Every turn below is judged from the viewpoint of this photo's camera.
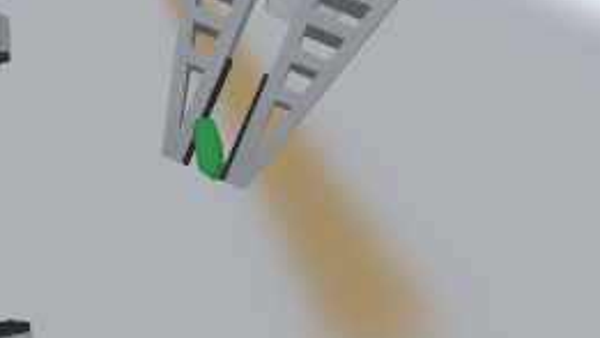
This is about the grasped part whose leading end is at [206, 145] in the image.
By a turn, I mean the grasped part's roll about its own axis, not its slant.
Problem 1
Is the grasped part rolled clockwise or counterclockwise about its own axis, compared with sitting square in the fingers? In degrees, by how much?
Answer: 30° counterclockwise

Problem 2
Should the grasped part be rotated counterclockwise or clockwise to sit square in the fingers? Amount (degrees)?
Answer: 30° clockwise
